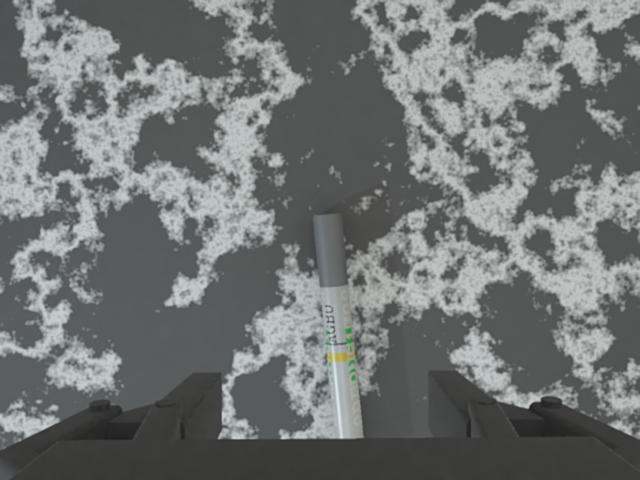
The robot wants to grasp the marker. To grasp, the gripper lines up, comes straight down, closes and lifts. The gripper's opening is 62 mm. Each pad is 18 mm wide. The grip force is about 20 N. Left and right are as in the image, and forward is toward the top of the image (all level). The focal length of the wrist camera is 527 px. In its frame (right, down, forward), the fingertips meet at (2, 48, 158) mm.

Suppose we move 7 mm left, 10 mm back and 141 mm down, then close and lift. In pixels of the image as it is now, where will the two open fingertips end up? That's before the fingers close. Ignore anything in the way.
(257, 340) and (366, 339)

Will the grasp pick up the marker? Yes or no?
Yes

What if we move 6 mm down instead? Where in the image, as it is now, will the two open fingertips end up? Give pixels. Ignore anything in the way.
(225, 395) and (424, 394)

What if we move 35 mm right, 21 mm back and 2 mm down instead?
(339, 470) and (544, 468)

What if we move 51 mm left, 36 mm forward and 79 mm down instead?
(142, 266) and (280, 264)
